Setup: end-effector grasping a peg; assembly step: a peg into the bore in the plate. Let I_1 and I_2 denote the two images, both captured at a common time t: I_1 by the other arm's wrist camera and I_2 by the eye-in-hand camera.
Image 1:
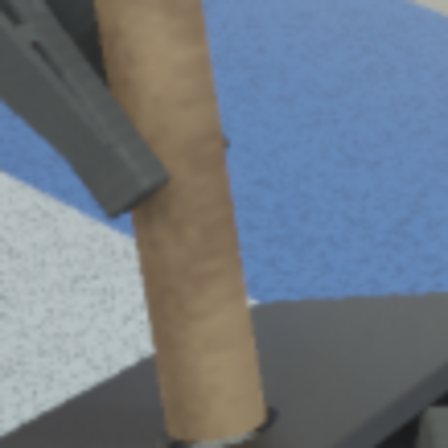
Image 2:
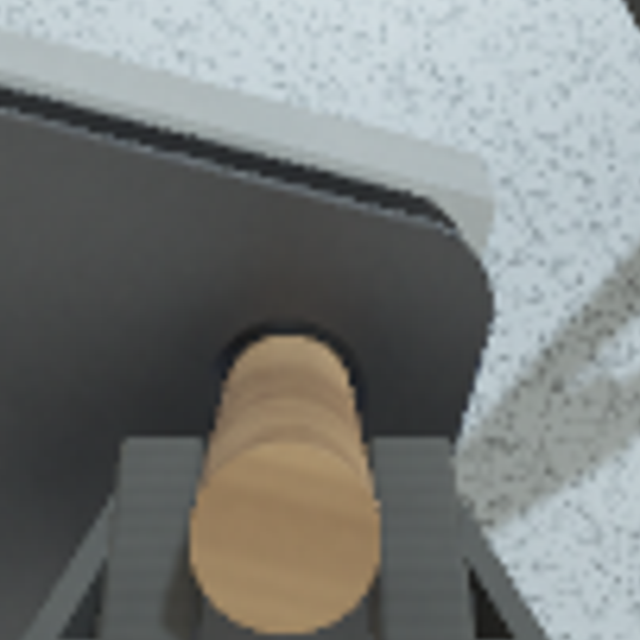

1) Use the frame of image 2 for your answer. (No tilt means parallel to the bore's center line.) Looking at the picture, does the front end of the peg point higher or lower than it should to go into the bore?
lower
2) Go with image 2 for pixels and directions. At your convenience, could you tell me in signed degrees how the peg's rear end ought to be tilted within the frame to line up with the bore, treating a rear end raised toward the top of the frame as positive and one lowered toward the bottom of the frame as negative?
-5°
